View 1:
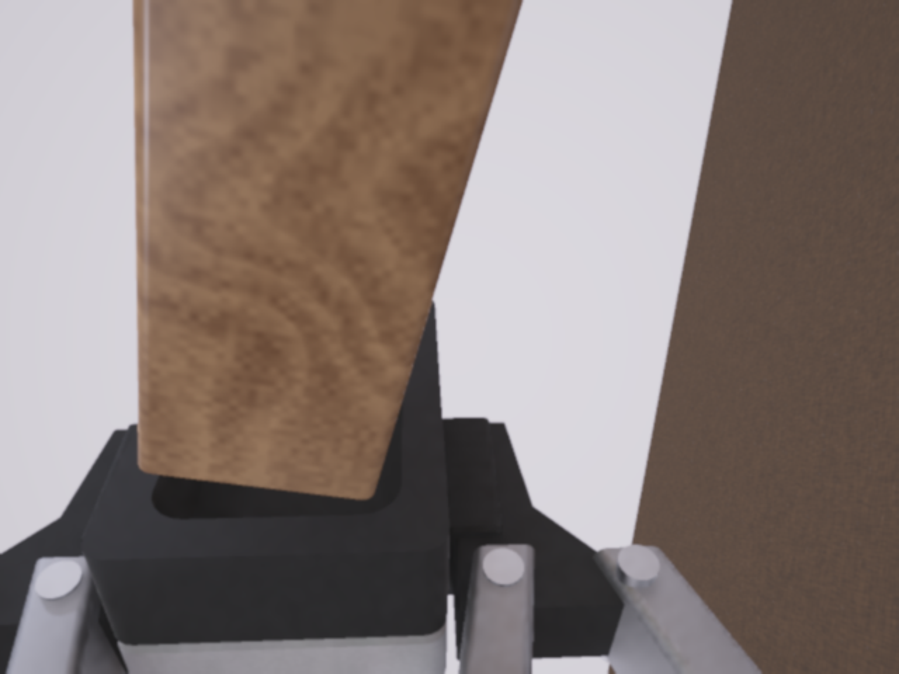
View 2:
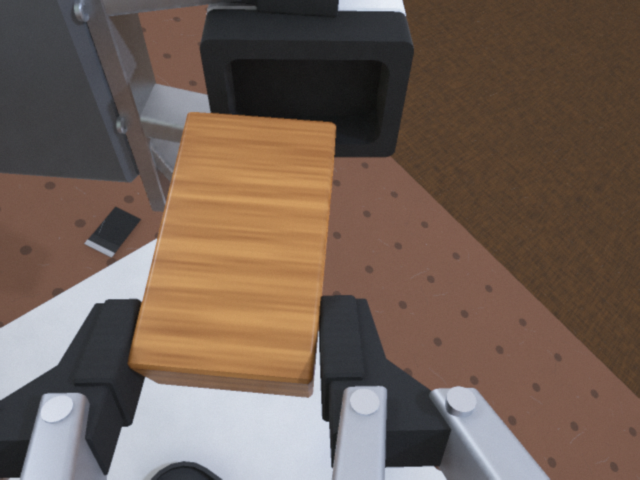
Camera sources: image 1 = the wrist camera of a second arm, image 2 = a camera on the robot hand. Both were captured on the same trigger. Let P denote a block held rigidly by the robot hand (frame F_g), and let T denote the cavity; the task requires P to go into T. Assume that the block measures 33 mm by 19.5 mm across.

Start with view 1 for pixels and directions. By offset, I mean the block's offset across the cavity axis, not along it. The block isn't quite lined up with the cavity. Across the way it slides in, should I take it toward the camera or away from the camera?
away
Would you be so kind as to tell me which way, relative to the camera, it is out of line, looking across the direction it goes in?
Toward the camera
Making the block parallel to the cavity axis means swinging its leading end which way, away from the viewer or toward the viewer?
toward
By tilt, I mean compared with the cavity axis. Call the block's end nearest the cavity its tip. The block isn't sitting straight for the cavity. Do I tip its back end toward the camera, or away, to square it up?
Away
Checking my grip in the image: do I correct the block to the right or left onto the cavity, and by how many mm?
Right, 1.0 mm
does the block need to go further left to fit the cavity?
no
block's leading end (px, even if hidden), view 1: (283, 361)
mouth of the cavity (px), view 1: (297, 396)
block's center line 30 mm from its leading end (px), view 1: (328, 71)
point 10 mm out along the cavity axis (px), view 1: (288, 326)
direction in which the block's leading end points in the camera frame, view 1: [-0.25, 0.75, 0.61]
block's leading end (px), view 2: (265, 141)
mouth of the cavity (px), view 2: (307, 105)
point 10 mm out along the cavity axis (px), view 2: (307, 131)
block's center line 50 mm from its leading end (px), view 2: (231, 352)
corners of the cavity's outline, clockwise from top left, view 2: (222, 58), (392, 60), (378, 144), (233, 143)
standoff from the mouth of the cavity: 1.21 cm
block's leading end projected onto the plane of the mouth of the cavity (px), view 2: (267, 108)
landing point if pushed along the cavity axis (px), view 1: (295, 451)
